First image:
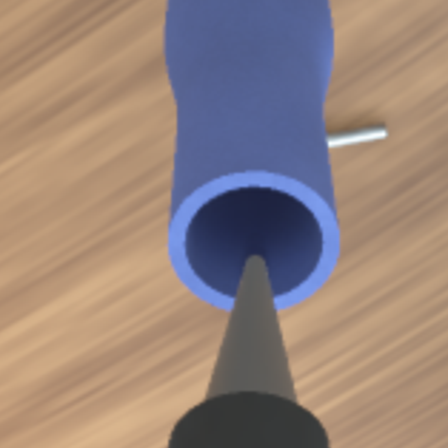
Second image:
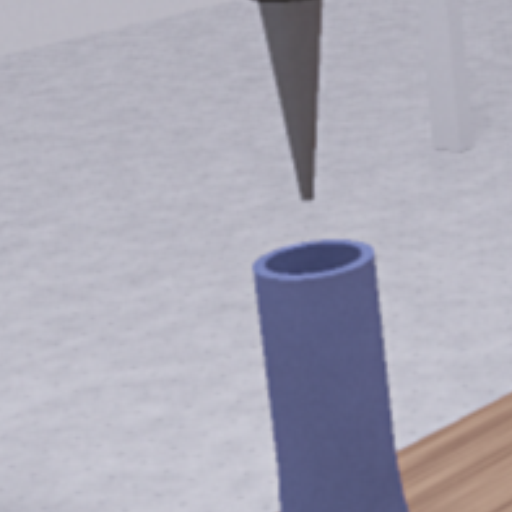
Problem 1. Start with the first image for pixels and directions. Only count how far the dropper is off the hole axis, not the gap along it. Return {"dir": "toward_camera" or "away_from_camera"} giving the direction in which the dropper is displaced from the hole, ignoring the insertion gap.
{"dir": "toward_camera"}

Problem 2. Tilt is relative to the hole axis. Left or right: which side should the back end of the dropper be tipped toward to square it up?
Right

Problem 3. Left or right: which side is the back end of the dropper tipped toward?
Left

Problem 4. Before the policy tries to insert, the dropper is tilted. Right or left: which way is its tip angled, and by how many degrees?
Right, 2 degrees
